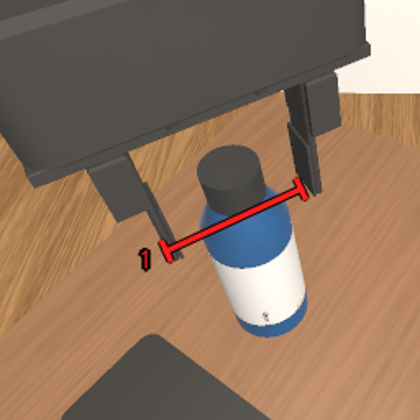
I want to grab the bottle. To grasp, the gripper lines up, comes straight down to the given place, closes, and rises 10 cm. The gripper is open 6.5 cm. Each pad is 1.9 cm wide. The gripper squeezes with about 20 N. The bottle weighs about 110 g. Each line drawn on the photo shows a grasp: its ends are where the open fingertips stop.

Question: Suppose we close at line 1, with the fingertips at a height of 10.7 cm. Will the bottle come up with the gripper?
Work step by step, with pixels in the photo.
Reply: Open fingertips: (166, 251) and (300, 188)
Way in: clear.
The fingers overlap it by 1.4 cm from their tips.
They only catch its edge, so the first finger pushes it aside.
Answer: No
